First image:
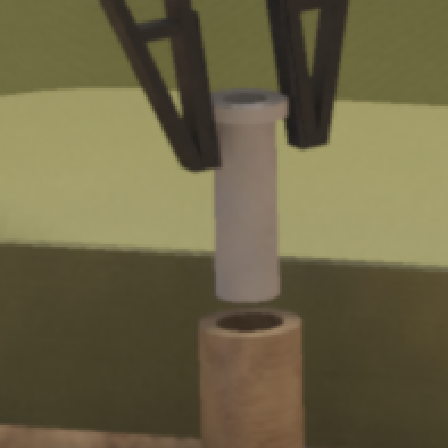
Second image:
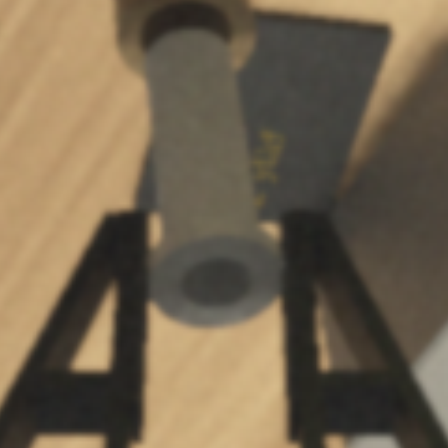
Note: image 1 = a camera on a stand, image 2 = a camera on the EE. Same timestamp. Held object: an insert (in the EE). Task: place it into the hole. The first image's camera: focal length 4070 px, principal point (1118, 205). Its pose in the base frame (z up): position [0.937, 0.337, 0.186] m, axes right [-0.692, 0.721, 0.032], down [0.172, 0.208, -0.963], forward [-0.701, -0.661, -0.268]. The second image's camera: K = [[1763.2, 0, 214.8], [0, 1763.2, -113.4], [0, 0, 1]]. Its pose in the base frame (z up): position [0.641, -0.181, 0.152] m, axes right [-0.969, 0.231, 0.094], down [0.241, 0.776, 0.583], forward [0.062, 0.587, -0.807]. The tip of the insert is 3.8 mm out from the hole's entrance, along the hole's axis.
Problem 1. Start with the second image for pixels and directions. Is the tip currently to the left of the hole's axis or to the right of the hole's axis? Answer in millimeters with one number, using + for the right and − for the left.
-0.1
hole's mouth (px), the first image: (249, 322)
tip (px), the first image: (247, 293)
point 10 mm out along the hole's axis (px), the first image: (247, 246)
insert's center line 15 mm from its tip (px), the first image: (245, 178)
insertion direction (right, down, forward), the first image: [-0.03, 0.96, 0.27]
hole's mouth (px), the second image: (186, 36)
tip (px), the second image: (188, 62)
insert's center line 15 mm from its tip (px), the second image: (204, 185)
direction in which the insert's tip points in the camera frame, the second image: [-0.10, -0.59, 0.80]
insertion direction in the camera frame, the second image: [-0.09, -0.58, 0.81]
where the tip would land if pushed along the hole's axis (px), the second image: (185, 34)
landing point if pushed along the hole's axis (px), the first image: (248, 322)
